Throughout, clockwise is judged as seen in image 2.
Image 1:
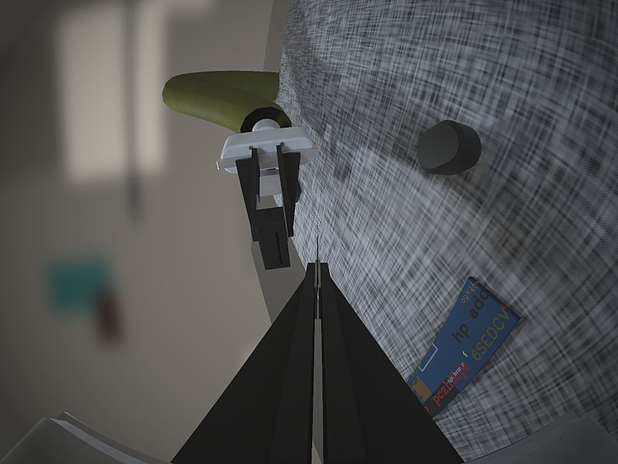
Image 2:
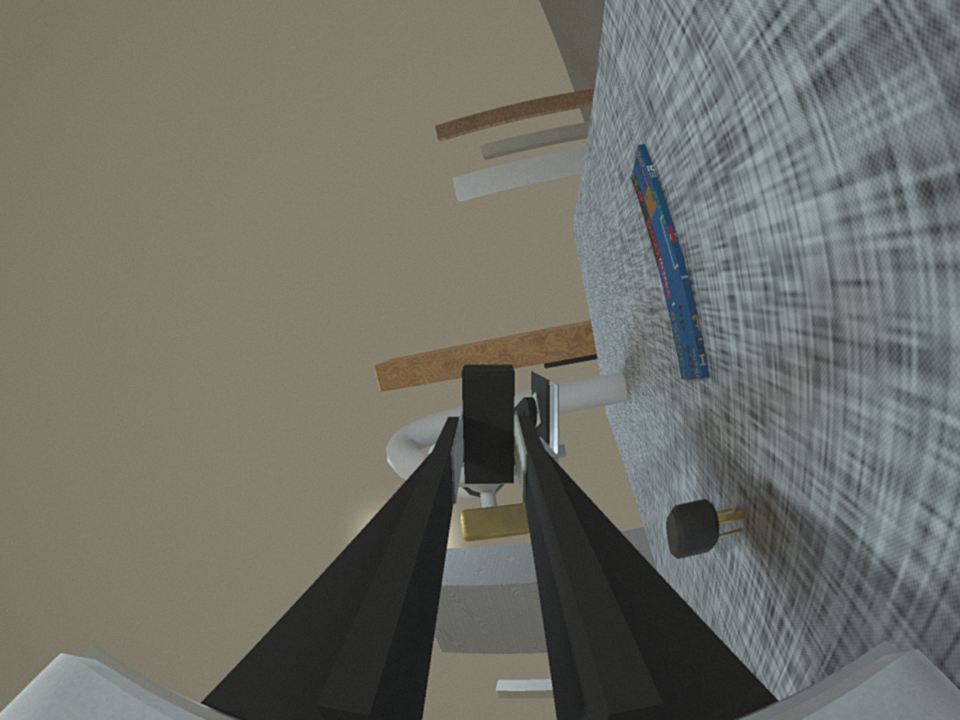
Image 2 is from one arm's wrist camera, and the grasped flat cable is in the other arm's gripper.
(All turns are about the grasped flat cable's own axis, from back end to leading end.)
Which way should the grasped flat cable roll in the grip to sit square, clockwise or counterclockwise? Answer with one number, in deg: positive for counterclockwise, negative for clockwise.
-1.4

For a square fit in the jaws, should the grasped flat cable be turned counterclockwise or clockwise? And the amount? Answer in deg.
1.4 degrees clockwise
